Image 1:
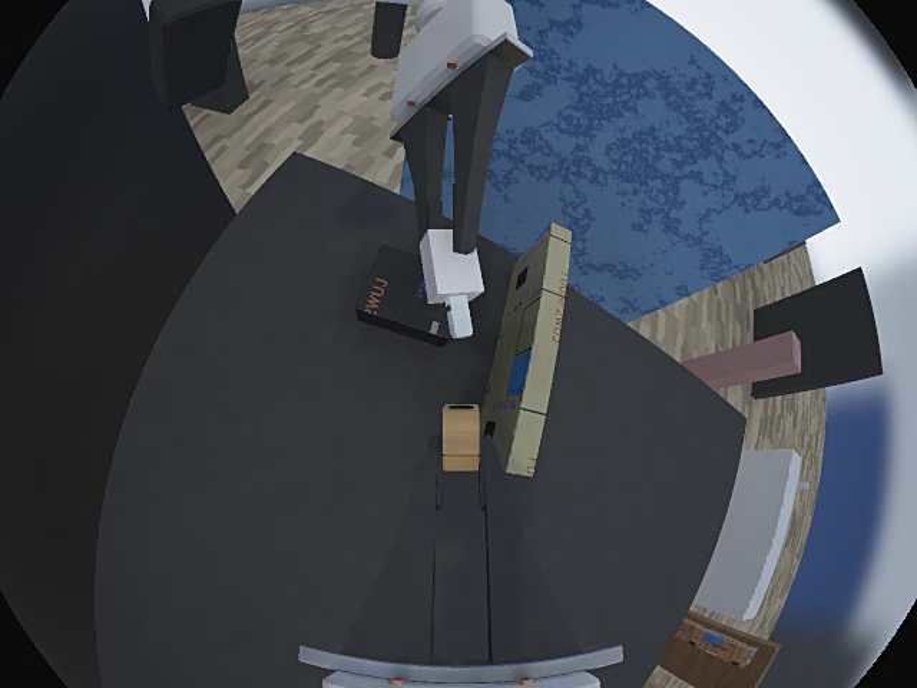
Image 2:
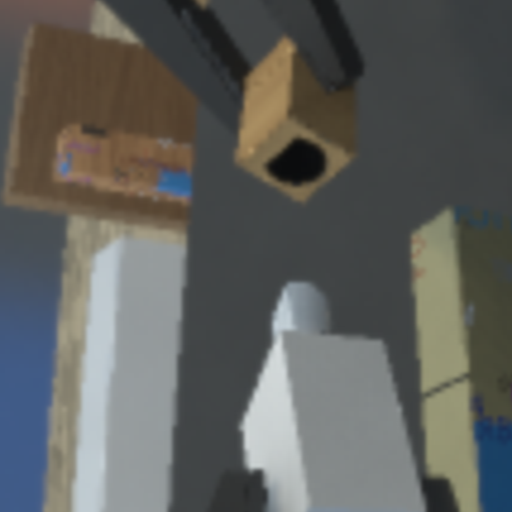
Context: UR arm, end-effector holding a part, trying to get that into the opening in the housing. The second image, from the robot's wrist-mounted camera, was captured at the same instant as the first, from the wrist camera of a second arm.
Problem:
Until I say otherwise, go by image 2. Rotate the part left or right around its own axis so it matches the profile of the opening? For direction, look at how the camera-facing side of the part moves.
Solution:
Right
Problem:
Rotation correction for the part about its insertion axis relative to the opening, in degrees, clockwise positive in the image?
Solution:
+21.3
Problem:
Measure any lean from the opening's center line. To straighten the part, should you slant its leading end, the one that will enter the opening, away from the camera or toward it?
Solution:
toward
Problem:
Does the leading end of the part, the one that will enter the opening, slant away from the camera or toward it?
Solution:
away
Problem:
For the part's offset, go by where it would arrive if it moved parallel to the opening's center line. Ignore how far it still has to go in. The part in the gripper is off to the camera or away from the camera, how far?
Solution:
Away from the camera, 2 mm.
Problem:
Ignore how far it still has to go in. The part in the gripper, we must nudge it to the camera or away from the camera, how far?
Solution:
To the camera, 2 mm.
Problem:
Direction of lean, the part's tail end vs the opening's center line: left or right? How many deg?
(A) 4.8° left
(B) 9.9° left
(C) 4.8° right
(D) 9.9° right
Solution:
D
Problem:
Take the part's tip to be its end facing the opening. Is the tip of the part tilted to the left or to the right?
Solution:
The tip is tilted to the left.
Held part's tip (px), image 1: (462, 336)
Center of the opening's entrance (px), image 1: (460, 407)
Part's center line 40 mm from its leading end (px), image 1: (445, 240)
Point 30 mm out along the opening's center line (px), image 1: (460, 327)
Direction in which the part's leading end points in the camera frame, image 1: [0.17, 0.98, -0.09]
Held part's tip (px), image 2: (294, 299)
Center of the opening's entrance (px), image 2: (295, 161)
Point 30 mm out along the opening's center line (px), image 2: (284, 310)
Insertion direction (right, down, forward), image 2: [0.04, -0.68, 0.73]
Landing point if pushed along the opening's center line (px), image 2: (303, 169)
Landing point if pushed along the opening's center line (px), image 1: (462, 406)
